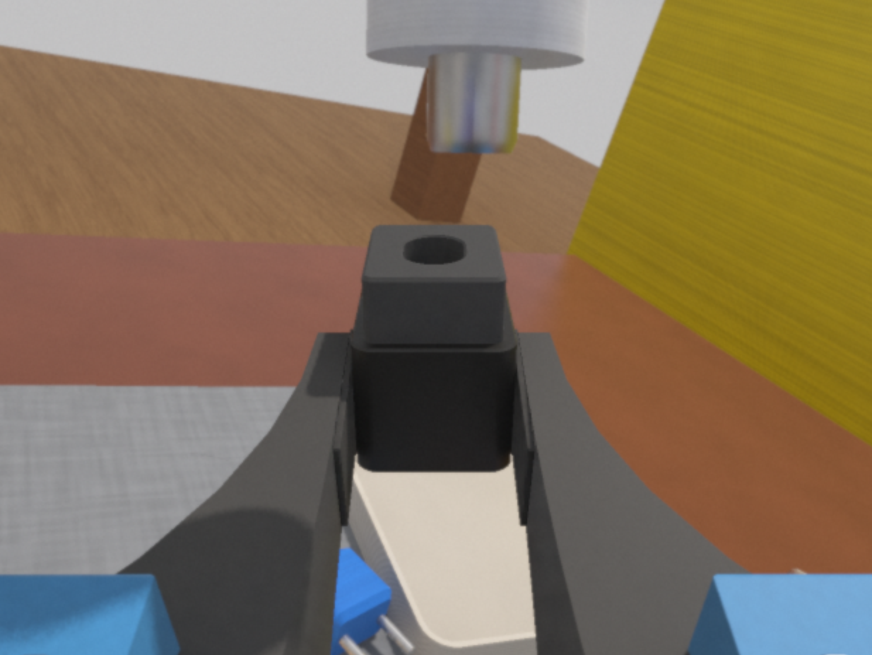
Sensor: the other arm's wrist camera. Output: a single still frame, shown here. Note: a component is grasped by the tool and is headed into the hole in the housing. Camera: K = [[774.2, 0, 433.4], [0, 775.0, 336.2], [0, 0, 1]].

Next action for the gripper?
Tilt the component's rear end 12.4° toward the viewer, pivoting on its leading end. Move the component 3.3 mm to the left and 25.2 mm away from the viewer. Then slide it straight in.
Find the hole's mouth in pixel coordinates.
(433, 248)
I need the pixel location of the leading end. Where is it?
(471, 152)
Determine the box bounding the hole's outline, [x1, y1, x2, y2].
[402, 235, 464, 263]
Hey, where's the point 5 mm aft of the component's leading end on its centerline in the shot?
(473, 83)
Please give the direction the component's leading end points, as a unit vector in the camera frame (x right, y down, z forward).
[-0.03, 0.97, 0.25]
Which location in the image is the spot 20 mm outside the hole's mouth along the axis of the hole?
(433, 66)
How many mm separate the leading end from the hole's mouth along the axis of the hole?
17.0 mm
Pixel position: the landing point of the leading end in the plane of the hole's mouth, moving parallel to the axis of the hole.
(466, 350)
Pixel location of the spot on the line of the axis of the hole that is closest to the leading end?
(433, 95)
